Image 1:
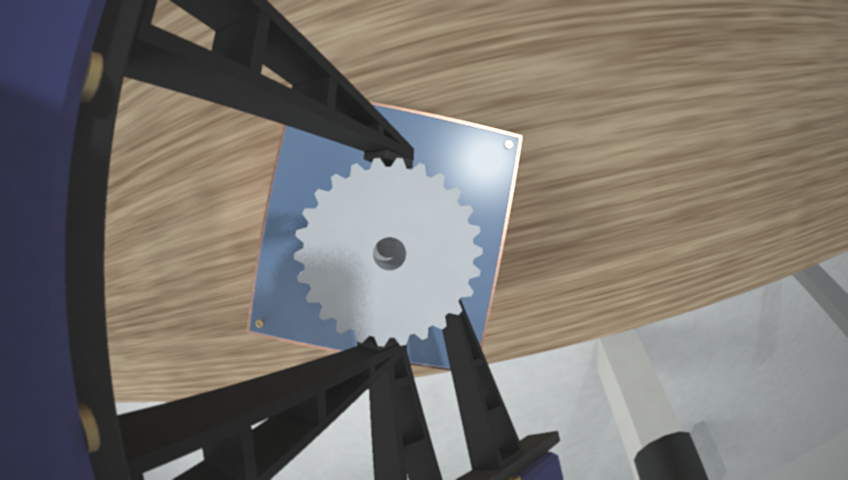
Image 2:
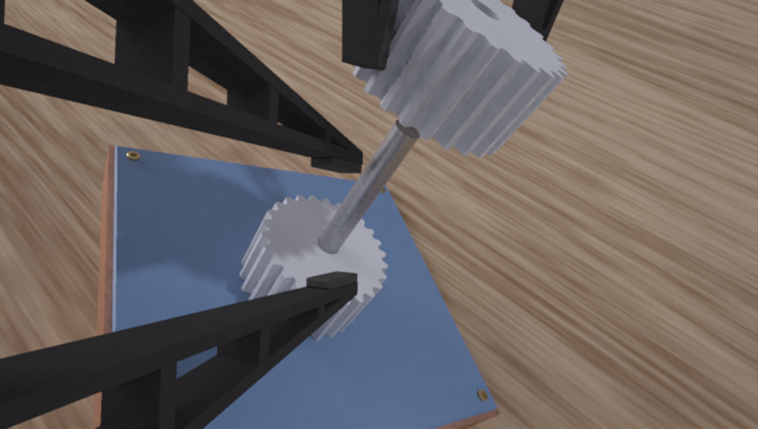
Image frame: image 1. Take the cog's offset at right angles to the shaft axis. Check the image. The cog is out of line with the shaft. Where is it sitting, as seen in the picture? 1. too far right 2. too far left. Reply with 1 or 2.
2
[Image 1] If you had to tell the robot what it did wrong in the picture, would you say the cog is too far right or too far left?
I'd say it's too far left.
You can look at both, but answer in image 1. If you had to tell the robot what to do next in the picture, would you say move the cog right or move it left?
I'd say move it right.
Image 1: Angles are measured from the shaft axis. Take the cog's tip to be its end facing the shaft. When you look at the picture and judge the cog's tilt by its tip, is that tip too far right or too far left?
The tip is too far left.
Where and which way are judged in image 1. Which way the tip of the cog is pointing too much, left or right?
It points too much to the left.
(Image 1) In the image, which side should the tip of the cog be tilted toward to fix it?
Right
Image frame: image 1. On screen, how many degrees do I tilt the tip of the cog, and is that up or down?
2°, down
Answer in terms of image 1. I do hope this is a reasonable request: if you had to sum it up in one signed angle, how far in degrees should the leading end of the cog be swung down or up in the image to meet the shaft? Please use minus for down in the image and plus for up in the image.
-2°
